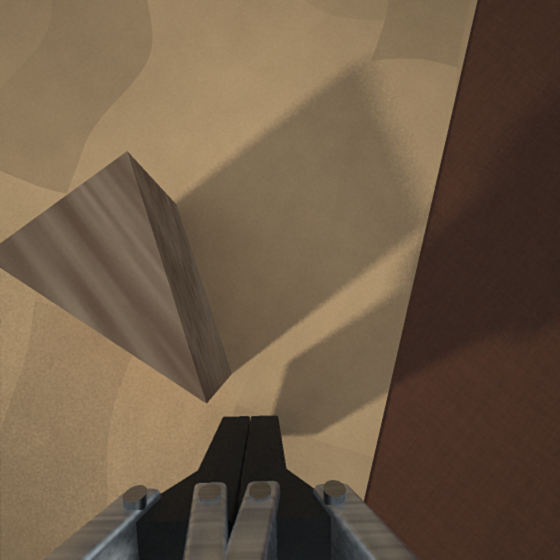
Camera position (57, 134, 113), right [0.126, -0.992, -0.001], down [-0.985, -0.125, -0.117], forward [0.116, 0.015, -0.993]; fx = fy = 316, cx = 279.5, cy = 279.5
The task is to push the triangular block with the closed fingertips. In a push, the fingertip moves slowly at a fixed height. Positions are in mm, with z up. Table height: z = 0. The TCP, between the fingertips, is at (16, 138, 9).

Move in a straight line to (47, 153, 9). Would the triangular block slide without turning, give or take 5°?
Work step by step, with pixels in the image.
The push goes from (251, 445) to (219, 338).
In the image, it goes mostly up.
The center of mass is at (139, 276). Projected to the push's height, it's at (152, 280).
The push's line passes right of the center of mass.
Pushing up, right of the center of mass, turns it counterclockwise.
Answer: No
